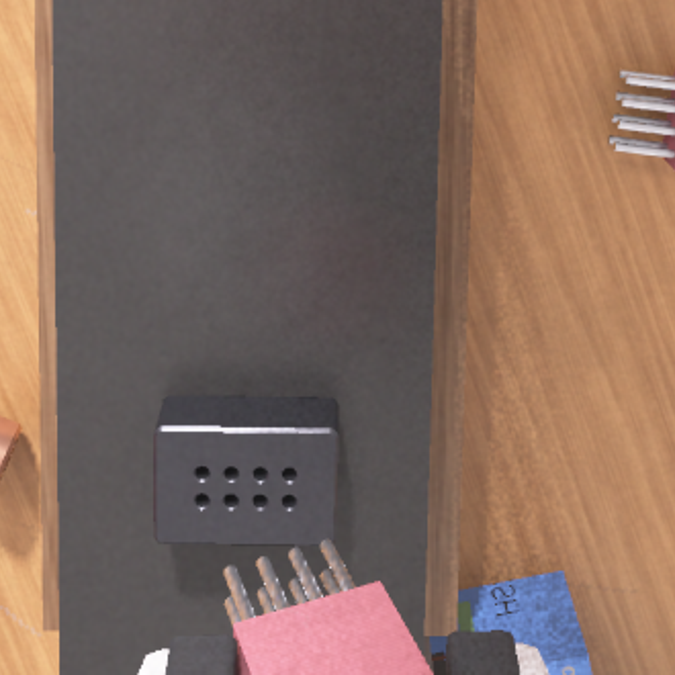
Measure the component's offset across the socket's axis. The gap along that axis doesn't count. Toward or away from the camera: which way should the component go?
Away from the camera
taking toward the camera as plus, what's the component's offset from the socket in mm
+2.2 mm
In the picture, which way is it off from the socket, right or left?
right
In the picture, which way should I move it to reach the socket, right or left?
left
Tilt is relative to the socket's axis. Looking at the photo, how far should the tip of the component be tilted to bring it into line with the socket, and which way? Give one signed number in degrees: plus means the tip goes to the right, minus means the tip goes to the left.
21°
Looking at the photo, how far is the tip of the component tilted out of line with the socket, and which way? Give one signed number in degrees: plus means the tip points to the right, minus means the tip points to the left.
-21°
